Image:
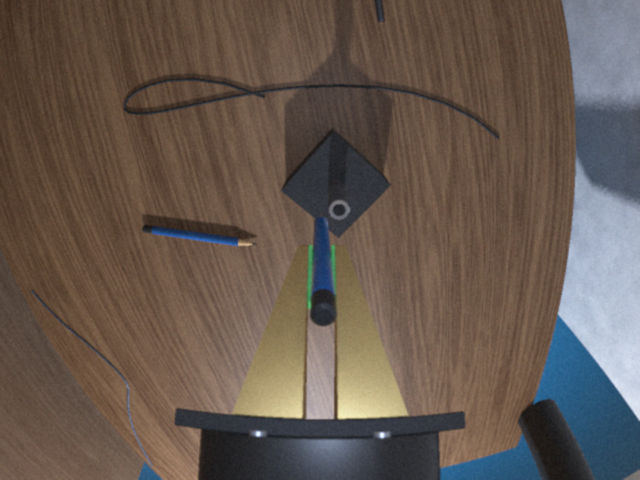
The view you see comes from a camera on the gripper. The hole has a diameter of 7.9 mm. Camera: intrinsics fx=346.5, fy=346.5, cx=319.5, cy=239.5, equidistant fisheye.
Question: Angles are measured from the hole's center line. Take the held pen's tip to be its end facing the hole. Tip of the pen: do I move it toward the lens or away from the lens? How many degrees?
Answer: Toward the lens, 6.1°
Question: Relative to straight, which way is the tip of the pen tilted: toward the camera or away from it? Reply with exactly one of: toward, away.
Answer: away
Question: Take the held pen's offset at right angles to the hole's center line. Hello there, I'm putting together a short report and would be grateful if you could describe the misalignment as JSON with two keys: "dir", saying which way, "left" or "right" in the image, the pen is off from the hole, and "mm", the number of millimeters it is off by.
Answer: {"dir": "left", "mm": 10.9}
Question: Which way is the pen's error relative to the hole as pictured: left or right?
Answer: Left
